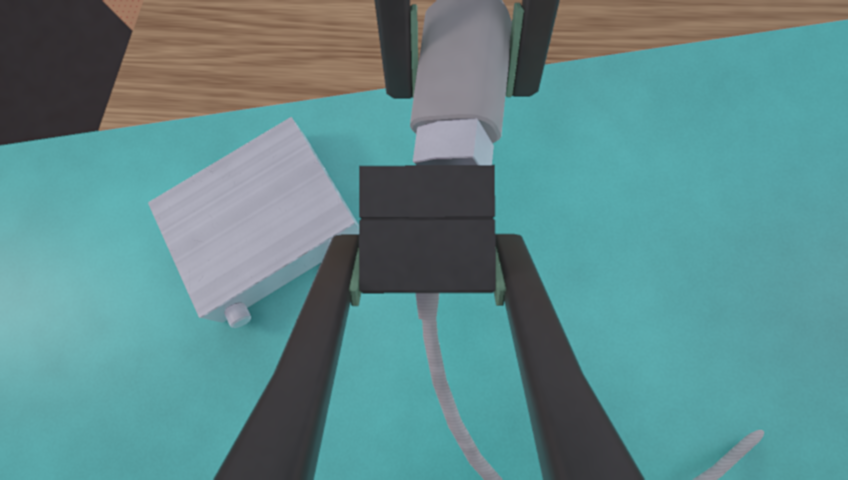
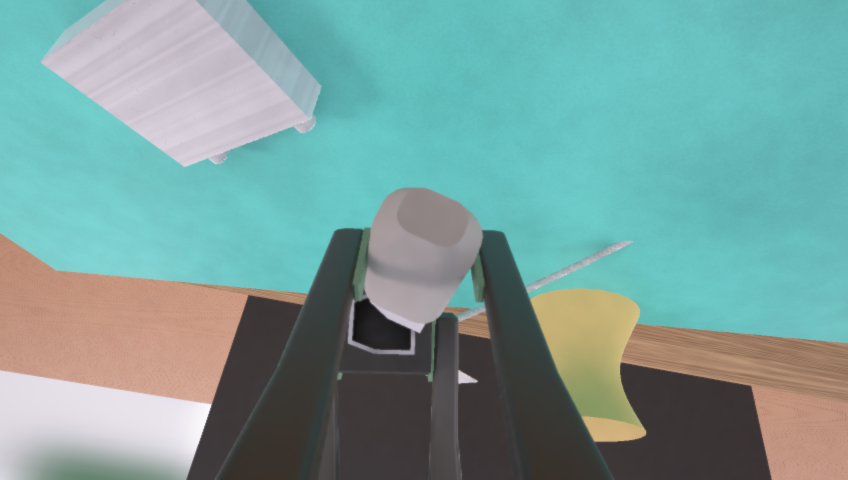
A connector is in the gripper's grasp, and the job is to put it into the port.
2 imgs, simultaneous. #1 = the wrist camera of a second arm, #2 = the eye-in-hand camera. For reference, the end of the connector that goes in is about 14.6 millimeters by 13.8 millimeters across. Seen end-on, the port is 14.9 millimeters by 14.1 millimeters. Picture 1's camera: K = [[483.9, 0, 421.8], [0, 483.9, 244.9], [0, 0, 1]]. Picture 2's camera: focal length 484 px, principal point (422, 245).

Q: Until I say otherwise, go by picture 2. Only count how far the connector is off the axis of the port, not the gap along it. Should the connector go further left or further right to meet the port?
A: left

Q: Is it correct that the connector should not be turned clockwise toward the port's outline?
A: Yes

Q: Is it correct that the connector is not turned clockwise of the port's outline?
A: No

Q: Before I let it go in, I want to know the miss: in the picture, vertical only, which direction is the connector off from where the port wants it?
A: Up

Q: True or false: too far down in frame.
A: False

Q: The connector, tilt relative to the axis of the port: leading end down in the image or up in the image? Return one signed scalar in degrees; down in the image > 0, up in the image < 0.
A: 8.6

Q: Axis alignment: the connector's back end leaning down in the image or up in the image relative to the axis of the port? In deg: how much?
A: up, 8.6 degrees

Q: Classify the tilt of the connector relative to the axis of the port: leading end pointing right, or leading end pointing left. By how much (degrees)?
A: left, 7.4 degrees

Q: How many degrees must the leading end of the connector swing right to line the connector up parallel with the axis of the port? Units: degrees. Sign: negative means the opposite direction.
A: 7.4
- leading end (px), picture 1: (450, 169)
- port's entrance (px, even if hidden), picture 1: (426, 176)
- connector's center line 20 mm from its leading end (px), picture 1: (460, 88)
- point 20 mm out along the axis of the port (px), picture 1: (426, 83)
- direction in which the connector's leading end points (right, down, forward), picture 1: [-0.12, 0.97, -0.19]
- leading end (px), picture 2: (403, 297)
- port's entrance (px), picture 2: (382, 321)
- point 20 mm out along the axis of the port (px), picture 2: (377, 309)
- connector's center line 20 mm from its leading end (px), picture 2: (414, 267)
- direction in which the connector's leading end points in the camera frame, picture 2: [-0.15, 0.42, 0.89]
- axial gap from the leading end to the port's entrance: 2.6 mm
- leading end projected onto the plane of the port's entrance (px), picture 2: (404, 299)
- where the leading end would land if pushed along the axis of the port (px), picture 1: (450, 181)

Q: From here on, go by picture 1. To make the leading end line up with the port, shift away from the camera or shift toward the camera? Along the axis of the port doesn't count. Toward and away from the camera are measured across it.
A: toward

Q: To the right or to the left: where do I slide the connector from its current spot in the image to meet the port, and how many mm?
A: To the left, 5.2 mm
